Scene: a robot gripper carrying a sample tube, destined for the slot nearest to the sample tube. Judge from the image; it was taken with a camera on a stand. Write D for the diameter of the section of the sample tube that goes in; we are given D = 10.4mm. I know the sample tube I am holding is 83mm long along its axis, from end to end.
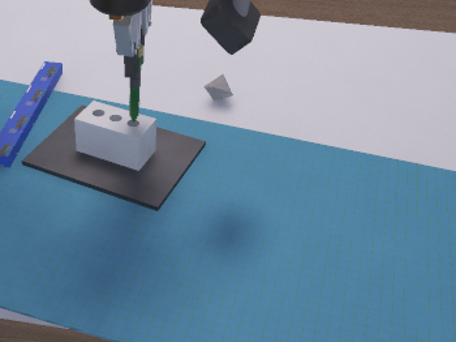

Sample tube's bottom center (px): (133, 121)
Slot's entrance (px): (133, 123)
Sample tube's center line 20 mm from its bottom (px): (134, 105)
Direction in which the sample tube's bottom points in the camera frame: [-0.04, 0.77, 0.64]
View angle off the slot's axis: 56°
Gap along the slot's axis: 1.3 mm
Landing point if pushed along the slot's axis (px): (133, 122)
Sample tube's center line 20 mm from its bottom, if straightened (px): (134, 104)
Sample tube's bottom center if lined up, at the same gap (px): (133, 122)
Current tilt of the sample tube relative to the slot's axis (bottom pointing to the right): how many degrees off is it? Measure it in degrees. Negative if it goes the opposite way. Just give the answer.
-1
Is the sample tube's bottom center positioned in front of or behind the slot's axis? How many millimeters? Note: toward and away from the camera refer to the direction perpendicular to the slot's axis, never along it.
Hard to tell from this view: somewhere between 2.0 mm in front and 9.0 mm behind. I'd look again from closer, or from another side.
